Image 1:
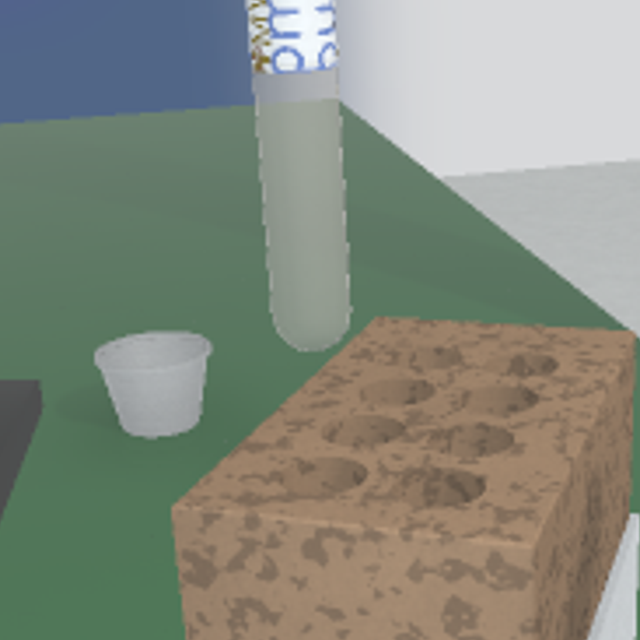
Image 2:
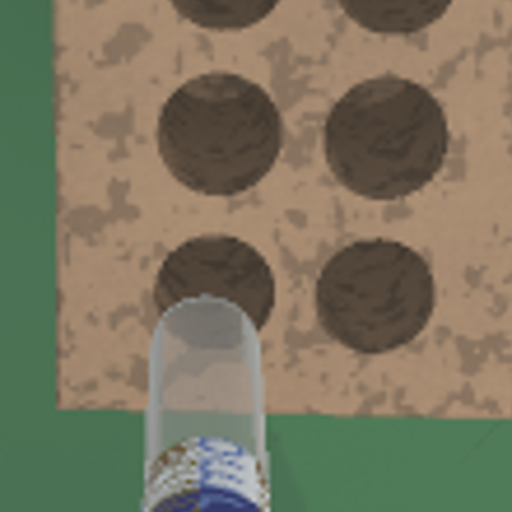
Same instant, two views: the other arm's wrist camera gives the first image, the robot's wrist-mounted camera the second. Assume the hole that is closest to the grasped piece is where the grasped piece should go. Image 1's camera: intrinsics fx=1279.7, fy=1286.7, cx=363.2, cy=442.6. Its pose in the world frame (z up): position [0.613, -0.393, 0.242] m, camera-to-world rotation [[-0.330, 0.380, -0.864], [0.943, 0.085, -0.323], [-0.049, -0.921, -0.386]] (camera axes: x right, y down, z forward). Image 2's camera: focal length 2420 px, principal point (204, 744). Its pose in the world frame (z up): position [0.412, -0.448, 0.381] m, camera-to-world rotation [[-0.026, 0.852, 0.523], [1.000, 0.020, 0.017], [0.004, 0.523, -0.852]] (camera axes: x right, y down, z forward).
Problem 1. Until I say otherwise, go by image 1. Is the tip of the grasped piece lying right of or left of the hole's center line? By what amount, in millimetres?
0.0 mm
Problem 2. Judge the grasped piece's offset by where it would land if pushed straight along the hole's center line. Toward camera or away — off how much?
2.4 mm away from the camera.
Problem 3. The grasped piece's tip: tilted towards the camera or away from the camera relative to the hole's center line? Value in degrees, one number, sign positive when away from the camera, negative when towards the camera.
0
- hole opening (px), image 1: (322, 475)
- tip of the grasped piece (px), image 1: (313, 348)
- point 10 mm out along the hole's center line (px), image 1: (317, 393)
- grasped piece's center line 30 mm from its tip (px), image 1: (295, 72)
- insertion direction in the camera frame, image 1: [0.05, 0.92, 0.39]
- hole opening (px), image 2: (214, 292)
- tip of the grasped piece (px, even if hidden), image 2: (205, 331)
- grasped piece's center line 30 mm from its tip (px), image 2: (206, 492)
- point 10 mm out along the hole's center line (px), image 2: (215, 336)
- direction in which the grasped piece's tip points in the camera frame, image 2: [0.00, -0.52, 0.85]
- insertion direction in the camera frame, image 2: [0.00, -0.52, 0.85]
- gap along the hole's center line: 14.5 mm
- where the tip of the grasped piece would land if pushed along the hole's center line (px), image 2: (204, 268)
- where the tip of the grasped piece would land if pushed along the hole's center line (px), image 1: (321, 467)
